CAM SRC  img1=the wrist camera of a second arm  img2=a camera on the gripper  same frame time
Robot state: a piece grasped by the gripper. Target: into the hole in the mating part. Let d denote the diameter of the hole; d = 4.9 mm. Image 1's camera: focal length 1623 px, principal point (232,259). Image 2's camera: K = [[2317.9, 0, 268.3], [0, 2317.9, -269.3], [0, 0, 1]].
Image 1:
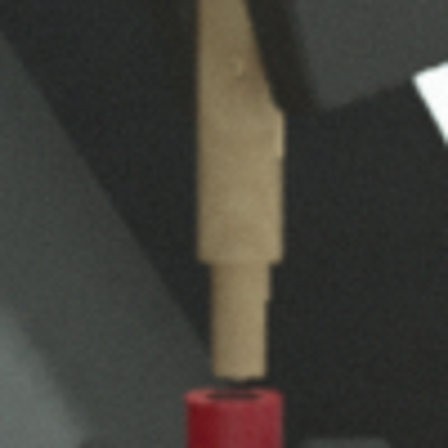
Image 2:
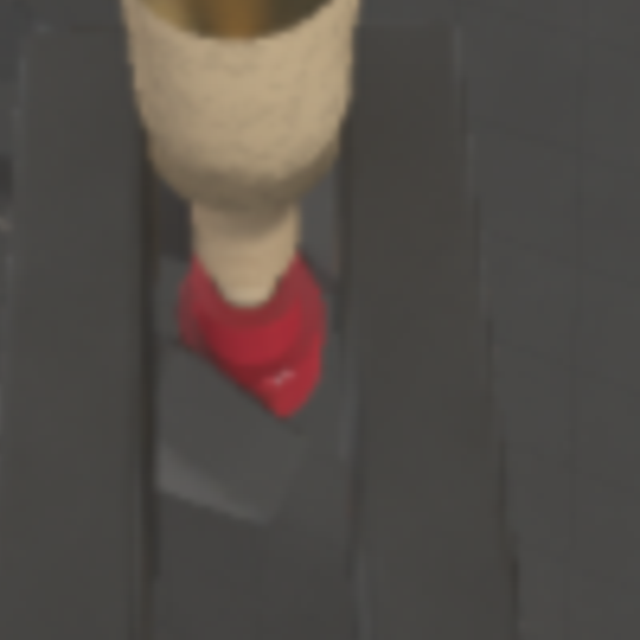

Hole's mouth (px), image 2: (246,274)
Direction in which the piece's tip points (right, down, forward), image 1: [-0.01, 1.00, 0.06]
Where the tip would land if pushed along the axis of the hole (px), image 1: (239,396)
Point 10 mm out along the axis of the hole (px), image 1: (232,276)
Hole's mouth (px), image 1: (232,396)
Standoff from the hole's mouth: 1.8 mm
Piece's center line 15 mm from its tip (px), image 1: (240,193)
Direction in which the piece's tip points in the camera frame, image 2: [0.00, 0.46, 0.89]
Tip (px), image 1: (239,374)
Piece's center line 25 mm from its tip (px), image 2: (244,169)
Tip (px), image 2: (246,275)
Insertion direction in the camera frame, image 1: [0.00, 1.00, 0.08]
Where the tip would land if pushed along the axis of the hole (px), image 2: (247,282)
